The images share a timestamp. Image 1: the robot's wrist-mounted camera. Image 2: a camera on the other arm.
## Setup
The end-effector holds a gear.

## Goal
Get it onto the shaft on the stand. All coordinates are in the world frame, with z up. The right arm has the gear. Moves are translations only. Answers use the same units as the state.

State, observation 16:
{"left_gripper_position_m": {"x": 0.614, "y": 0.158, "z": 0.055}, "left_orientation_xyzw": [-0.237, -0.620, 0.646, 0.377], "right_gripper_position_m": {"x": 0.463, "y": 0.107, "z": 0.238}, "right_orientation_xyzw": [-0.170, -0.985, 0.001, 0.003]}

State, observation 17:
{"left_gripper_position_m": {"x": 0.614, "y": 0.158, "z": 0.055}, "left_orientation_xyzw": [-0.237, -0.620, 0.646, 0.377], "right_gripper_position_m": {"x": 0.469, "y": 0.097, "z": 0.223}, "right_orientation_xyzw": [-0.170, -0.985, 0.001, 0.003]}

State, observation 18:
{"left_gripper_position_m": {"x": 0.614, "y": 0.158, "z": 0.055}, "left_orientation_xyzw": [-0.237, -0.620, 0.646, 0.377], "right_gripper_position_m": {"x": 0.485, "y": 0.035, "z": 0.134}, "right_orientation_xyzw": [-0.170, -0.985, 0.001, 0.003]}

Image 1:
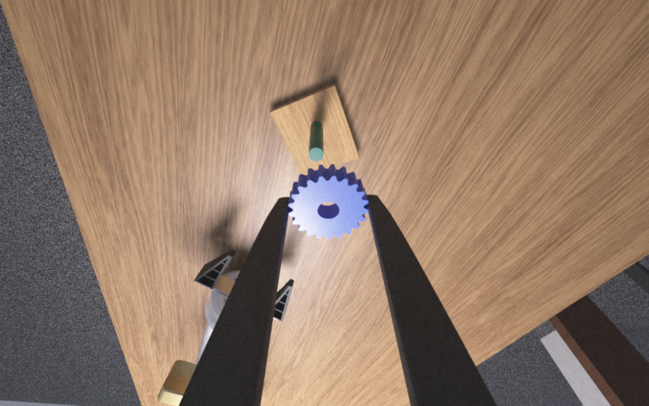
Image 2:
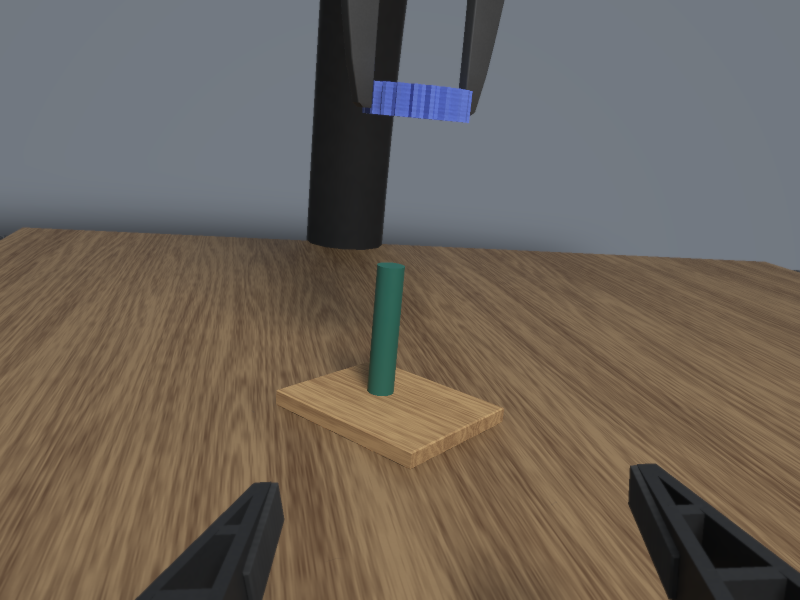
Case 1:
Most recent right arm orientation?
[-0.170, -0.985, 0.001, 0.003]

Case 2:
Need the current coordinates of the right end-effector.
{"x": 0.485, "y": 0.035, "z": 0.134}

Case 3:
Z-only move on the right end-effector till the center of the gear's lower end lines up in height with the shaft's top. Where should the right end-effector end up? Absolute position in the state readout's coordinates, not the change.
{"x": 0.485, "y": 0.035, "z": 0.070}

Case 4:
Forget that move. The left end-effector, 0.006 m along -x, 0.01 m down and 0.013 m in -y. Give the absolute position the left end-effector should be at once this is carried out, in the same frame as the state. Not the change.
{"x": 0.608, "y": 0.145, "z": 0.045}

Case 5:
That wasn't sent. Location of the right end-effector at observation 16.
{"x": 0.463, "y": 0.107, "z": 0.238}
